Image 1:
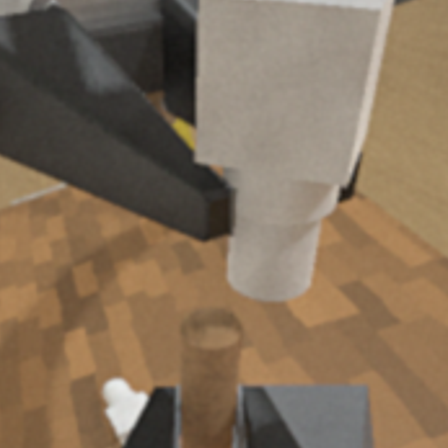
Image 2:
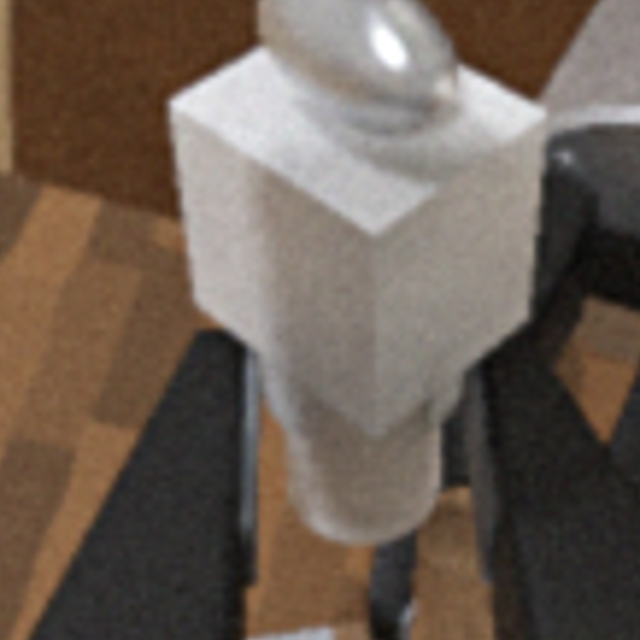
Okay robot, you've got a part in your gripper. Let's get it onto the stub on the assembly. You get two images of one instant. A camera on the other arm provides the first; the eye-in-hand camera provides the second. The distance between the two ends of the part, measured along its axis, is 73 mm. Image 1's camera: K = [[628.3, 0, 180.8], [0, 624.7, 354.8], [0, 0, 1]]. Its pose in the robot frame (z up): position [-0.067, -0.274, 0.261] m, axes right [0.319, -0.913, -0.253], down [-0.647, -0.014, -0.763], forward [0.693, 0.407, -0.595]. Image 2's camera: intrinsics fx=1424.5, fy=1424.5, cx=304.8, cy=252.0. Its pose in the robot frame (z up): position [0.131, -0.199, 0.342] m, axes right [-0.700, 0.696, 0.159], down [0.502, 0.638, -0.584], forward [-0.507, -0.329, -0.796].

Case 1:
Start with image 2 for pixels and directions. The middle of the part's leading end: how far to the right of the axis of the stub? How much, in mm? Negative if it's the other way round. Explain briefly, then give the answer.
Leading end at [363, 483], stub at [474, 523]
Gap along the axis ≈ 8.1 mm
Pushed straight on, it lands at [362, 522]
Its miss has a component of 111.6 px left
Scale that way ≈ 7.79 px/mm
Offset = 111.6 / 7.79 = 14.3 mm
So: -14.3

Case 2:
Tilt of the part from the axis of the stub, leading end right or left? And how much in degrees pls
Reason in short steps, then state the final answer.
Leading end at [363, 483]
50 mm back along its center line: [357, 177]
If it were straight, that would be at [365, 175]
The difference has a component of 8.0 px left
At about 9.87 px/mm, that's 8.0 / 9.87 = 0.8 mm
Its back end leans asin(0.8 / 50) = 1° that way, so its leading end points right
So: 1° right
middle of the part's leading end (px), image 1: [268, 277]
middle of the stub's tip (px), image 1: [211, 321]
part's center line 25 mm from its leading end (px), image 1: [280, 175]
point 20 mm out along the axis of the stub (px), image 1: [213, 248]
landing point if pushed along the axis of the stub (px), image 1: [265, 304]
